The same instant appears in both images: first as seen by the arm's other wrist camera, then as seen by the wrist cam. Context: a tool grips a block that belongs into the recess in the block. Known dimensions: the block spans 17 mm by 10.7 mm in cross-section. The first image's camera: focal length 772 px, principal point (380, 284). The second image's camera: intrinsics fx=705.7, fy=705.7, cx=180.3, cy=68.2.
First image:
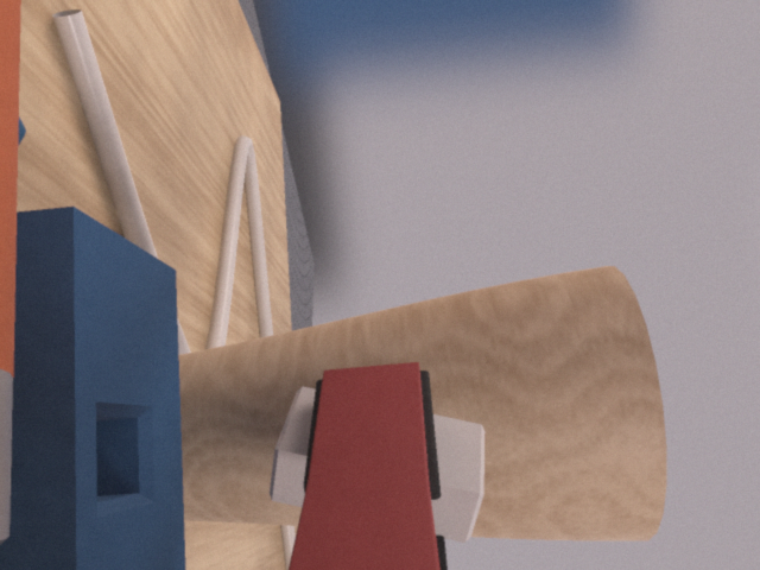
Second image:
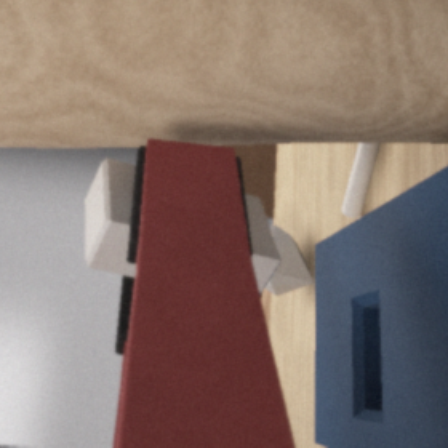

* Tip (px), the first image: (283, 440)
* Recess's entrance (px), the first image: (127, 456)
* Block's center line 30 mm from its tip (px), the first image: (459, 478)
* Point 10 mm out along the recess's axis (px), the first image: (194, 450)
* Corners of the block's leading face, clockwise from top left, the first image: (296, 391), (291, 432), (269, 493), (274, 449)
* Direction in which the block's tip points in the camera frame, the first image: [-0.98, -0.20, 0.04]
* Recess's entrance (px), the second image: (365, 355)
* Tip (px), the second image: (260, 248)
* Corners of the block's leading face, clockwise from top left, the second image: (261, 203), (281, 261), (258, 297), (241, 238)
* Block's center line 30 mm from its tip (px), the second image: (110, 213)
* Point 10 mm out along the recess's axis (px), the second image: (311, 350)
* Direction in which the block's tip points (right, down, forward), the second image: [0.91, 0.28, 0.29]
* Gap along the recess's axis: 19.9 mm
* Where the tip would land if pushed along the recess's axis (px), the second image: (363, 259)
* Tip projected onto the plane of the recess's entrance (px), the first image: (166, 450)
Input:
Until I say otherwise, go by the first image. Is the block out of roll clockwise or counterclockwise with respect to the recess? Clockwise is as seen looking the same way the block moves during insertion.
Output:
Counterclockwise
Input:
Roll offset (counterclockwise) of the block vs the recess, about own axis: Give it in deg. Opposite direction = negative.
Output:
39
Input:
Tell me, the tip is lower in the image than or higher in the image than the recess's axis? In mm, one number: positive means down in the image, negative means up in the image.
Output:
-0.4
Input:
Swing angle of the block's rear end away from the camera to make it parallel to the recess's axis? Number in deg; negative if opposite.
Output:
-4
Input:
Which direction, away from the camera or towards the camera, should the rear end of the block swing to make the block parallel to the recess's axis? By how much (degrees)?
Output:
Towards, 4°
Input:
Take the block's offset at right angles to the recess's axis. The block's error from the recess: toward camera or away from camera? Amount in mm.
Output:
Away from camera, 17.0 mm.
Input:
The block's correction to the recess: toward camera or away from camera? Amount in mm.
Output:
Toward camera, 17.0 mm.
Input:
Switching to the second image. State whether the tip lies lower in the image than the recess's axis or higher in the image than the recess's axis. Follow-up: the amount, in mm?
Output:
Higher, 16.8 mm
